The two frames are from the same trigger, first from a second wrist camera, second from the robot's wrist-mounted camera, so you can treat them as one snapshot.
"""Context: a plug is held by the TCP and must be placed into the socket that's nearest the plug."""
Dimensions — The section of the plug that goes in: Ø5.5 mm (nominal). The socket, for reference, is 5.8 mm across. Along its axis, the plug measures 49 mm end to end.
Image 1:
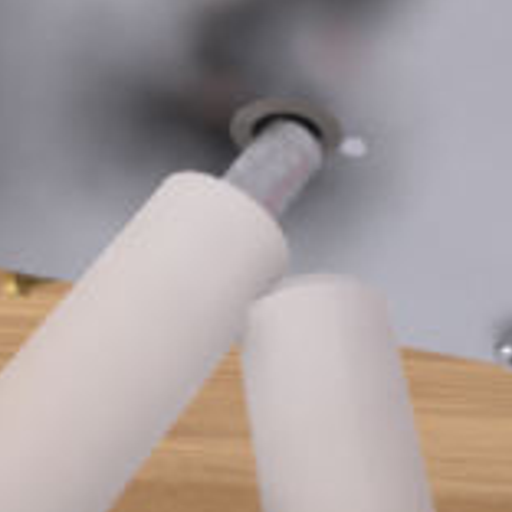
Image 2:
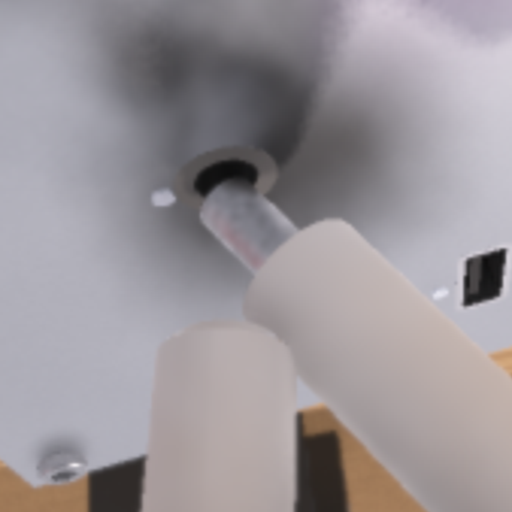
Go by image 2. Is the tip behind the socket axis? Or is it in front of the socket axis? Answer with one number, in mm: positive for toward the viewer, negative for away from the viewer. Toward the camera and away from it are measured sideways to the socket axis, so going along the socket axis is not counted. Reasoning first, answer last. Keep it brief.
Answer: Image 2: tip at (220, 196), socket at (226, 179)
Image 1: tip at (297, 138), socket at (285, 132)
Let g be the gap along the axis, d the offset away from image 2's camera, and s the offset to the right in image 2
s ≈ -0.9 mm
In image 2 it looks 1.3 mm out along the axis: 0.81 g + 0.59 d = 1.3
In image 1 it looks 0.4 mm out along the axis: 0.8 g - 0.59 d - 0.09 s = 0.4
Solving: g = 1.0 mm, d = 0.8 mm
=> -0.8

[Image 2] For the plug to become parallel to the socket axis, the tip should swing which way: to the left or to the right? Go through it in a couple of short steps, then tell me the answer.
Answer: Tip at (220, 196)
30 mm back along its center line: (452, 427)
If it were straight, that would be at (303, 511)
The difference has a component of 167.3 px to the right
At about 12.9 px/mm, that's 167.3 / 12.9 = 13.0 mm
Its rear end leans asin(13.0 / 30) = 26° that way, so its tip points to the left
=> right
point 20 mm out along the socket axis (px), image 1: (256, 344)
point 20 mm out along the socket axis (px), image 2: (279, 376)
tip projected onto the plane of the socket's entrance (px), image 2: (217, 187)
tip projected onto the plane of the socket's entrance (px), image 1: (299, 129)
